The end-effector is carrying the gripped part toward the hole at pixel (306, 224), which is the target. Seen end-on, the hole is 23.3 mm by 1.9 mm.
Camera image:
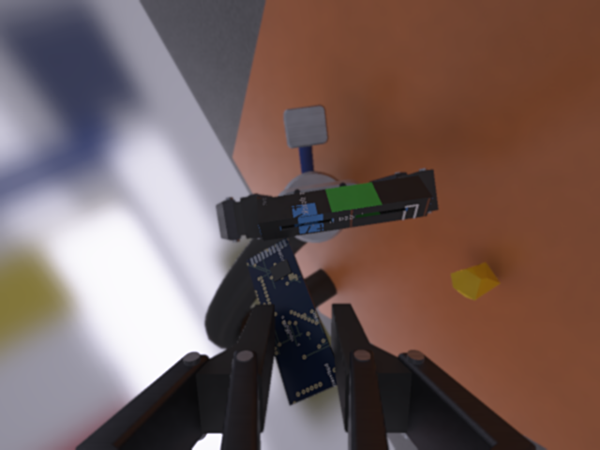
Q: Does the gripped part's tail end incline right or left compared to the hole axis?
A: right
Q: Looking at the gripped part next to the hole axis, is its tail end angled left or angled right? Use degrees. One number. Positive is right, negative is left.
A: +13
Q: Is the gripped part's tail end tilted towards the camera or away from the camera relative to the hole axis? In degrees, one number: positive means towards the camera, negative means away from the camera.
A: -13
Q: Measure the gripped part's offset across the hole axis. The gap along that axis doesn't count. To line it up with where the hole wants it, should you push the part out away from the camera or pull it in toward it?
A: Pull in
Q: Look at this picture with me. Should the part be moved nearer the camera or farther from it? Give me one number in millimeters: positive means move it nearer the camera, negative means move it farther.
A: +12 mm
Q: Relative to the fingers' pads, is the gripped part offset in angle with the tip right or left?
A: left
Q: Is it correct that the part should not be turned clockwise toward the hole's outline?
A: No
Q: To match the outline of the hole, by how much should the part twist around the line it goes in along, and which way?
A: Clockwise, 23°.
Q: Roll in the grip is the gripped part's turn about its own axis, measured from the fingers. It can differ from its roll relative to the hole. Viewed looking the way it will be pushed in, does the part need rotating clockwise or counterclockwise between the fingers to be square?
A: clockwise
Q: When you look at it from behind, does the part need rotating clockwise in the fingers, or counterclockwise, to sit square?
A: clockwise
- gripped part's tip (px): [266, 249]
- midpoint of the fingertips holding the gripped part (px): [303, 325]
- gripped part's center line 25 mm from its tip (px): [283, 298]
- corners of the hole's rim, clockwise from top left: [280, 226], [332, 219], [332, 222], [281, 229]
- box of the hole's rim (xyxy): [280, 219, 332, 229]
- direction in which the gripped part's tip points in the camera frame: [-0.34, -0.80, 0.50]
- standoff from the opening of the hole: 2 mm
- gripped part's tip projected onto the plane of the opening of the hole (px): [266, 247]
